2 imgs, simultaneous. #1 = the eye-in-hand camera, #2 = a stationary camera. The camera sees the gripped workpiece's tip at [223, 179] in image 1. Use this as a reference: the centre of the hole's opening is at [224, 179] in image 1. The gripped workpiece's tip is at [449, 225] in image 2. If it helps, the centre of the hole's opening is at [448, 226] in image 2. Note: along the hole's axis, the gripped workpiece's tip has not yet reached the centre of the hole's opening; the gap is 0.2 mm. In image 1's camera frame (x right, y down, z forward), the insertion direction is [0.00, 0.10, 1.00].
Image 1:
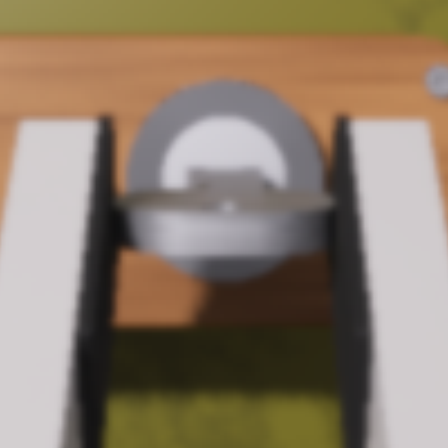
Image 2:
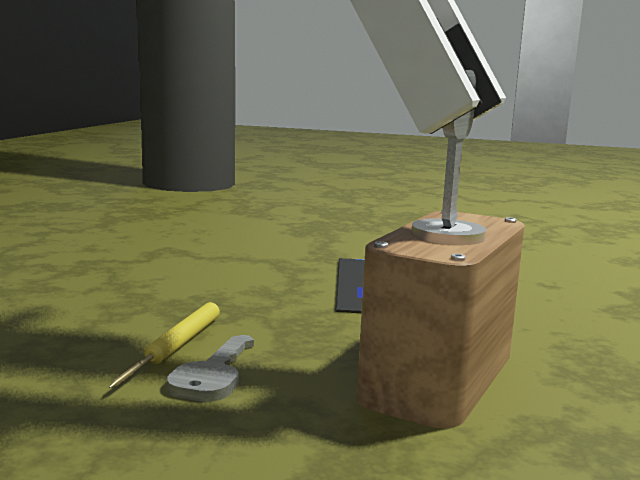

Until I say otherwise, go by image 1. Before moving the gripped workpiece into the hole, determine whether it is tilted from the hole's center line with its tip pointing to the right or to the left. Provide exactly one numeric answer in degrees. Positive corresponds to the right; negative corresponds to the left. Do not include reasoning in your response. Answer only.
0

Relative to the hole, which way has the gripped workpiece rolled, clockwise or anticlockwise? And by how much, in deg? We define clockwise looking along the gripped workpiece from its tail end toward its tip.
0°

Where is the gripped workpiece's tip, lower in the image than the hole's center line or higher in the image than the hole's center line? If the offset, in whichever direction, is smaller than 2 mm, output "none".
none
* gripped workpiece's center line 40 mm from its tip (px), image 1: [224, 221]
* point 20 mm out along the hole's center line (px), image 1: [224, 198]
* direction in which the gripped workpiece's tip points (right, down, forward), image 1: [0.00, 0.10, 1.00]
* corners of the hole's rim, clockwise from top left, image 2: [439, 228], [448, 223], [457, 224], [448, 229]
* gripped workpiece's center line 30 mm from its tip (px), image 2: [457, 131]
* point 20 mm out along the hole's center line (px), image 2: [454, 164]
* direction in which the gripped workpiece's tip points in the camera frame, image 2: [-0.04, 0.97, 0.24]
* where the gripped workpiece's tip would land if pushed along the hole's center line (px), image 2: [449, 226]
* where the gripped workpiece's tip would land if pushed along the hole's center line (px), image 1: [223, 179]
